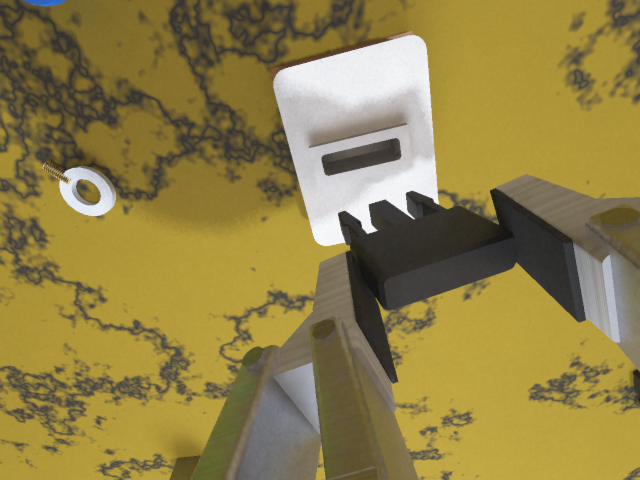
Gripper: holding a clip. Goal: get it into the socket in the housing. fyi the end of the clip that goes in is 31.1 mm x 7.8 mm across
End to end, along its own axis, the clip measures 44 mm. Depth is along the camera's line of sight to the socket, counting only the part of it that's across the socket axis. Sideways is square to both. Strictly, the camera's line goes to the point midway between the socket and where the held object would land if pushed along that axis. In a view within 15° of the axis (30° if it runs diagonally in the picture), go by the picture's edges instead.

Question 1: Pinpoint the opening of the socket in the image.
(361, 157)
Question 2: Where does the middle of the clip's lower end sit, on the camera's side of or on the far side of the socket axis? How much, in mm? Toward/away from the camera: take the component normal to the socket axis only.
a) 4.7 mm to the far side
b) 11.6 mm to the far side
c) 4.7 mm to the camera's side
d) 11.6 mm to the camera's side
b
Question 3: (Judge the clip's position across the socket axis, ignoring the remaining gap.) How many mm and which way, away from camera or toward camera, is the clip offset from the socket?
11.6 mm away from the camera.
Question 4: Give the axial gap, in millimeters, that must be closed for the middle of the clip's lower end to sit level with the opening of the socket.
30.1 mm
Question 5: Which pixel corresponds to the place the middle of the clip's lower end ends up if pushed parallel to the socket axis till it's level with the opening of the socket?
(366, 184)
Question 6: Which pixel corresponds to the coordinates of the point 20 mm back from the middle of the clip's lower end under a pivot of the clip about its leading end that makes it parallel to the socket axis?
(388, 238)
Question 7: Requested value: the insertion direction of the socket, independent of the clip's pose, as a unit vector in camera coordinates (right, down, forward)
[0.00, -0.45, 0.89]
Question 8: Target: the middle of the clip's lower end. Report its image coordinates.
(377, 211)
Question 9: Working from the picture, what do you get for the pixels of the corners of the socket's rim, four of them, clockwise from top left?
(320, 155), (399, 137), (401, 159), (325, 176)
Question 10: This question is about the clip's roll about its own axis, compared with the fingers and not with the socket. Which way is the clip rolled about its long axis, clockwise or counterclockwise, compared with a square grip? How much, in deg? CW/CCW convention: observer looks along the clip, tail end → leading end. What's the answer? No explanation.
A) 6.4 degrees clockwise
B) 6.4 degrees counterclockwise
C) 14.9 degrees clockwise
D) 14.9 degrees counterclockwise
C
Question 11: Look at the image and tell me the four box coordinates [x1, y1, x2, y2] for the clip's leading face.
[337, 190, 415, 233]
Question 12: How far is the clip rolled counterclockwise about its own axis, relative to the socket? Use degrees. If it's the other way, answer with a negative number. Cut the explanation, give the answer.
-1.1
